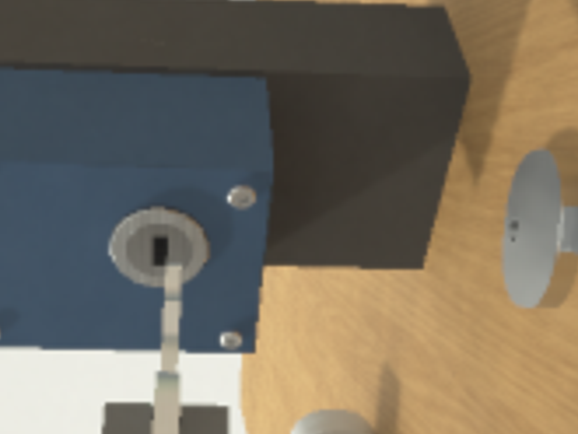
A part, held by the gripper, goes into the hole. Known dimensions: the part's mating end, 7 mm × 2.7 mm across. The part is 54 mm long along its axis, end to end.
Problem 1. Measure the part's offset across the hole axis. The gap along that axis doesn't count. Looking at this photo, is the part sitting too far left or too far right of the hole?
It's sitting too far right.
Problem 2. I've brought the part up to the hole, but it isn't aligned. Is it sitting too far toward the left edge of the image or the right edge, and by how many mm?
The right edge, 2.8 mm
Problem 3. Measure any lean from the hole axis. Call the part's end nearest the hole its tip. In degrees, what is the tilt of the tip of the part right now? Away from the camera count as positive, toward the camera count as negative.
-5°
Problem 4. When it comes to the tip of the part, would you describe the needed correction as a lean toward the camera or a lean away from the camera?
Away
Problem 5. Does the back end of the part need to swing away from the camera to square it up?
No
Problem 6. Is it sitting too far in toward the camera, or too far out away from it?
Too far in toward the camera
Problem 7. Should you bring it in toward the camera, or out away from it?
Out away from it
